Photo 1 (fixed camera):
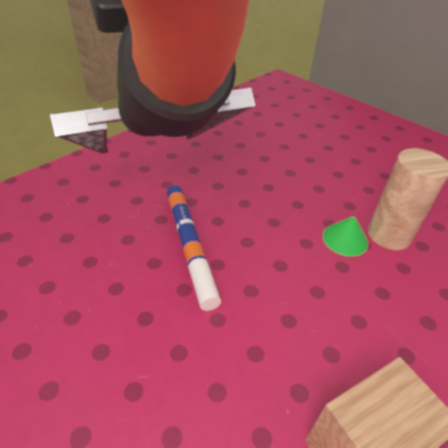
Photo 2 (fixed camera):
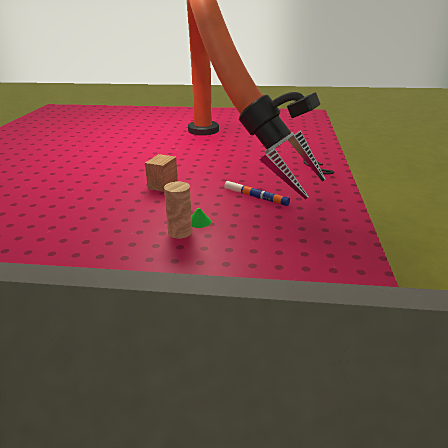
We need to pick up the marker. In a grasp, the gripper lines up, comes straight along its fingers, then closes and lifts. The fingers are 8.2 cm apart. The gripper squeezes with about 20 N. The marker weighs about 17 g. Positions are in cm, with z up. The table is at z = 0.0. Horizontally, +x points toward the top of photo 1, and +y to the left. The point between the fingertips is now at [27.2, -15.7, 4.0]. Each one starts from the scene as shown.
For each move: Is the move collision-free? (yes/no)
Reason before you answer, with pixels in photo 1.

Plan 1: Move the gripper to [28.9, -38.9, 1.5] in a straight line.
Path of the gripper's tip: [147, 143] to [359, 161]
Height above the table: 4.0 cm to 1.5 cm
After 18.4 cm, the body of the gripper hits the cylinder at [403, 150].
Answer: no

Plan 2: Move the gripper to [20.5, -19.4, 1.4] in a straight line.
Path of the gripper's tip: [147, 143] to [179, 206]
Height above the table: 4.0 cm to 1.4 cm
Nothing is in the way.
Answer: yes

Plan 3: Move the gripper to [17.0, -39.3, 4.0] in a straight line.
Path of the gripper's tip: [147, 143] to [408, 217]
Height above the table: 4.0 cm to 4.0 cm
After 15.0 cm, a finger hits the cylinder at [400, 161].
Answer: no
